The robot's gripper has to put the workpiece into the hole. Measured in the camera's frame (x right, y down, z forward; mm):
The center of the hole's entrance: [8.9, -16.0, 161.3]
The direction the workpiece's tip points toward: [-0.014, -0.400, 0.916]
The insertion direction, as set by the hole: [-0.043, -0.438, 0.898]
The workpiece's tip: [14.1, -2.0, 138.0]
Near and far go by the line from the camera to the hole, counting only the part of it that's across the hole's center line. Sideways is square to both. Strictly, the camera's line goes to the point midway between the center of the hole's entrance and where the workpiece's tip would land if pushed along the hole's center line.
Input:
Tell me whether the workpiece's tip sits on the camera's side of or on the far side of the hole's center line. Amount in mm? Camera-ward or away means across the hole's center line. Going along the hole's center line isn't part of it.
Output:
3.4 mm to the far side
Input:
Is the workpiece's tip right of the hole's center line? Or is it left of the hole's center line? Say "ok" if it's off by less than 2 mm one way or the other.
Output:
right
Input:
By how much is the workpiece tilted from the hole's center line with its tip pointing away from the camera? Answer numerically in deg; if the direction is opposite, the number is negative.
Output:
3
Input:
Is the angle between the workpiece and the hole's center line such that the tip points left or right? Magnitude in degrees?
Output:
1° right
